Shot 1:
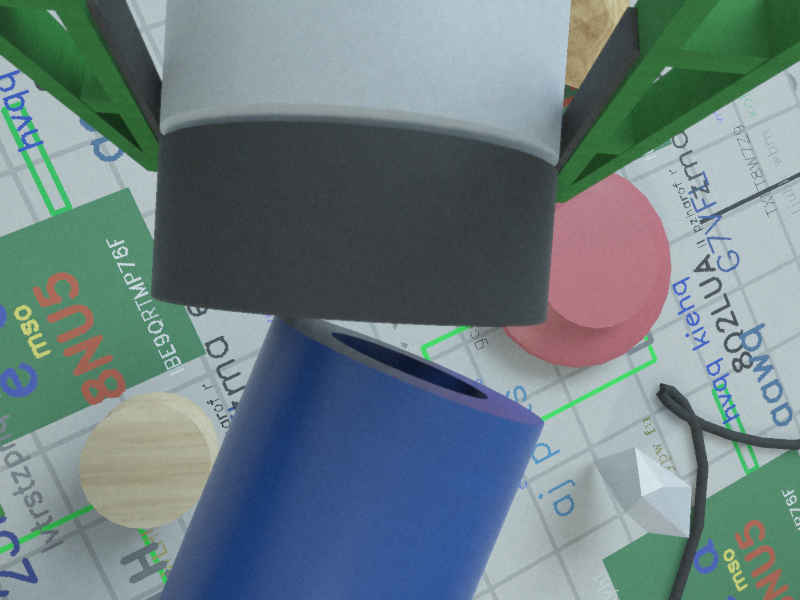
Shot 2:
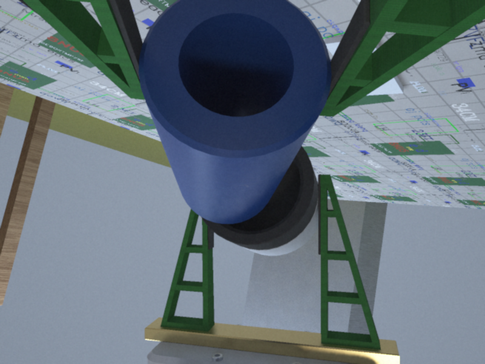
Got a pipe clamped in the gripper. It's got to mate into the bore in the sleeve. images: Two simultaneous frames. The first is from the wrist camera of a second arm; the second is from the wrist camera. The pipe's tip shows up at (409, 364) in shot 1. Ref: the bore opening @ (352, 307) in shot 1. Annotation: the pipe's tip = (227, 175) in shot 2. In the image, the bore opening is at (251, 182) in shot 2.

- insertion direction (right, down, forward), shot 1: [0.07, -1.00, -0.04]
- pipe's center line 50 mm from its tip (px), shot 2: (231, 126)
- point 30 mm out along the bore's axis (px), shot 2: (229, 158)
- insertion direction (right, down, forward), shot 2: [0.26, 0.26, 0.93]
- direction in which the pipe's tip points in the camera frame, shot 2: [-0.06, 0.25, 0.97]
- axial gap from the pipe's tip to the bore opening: 7.1 mm
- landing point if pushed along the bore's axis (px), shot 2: (232, 180)
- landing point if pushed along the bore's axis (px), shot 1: (413, 311)
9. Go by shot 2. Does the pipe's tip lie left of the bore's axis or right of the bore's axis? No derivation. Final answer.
left
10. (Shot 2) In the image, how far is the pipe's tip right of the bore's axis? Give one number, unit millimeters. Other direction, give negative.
-7.9
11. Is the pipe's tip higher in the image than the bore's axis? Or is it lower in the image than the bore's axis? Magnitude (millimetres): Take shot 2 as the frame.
higher, 1.4 mm
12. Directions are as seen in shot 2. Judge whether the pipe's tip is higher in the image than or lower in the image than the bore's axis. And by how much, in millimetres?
higher, 1.4 mm
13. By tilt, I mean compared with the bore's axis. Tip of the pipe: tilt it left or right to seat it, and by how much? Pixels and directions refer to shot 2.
Right by 18°
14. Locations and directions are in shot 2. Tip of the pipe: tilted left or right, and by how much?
Left by 18°
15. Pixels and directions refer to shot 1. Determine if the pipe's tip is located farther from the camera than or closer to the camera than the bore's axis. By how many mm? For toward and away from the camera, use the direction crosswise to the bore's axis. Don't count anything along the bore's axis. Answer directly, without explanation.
farther, 1.2 mm
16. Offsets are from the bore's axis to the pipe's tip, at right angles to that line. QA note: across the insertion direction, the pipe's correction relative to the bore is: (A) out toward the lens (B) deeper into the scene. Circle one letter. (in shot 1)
A
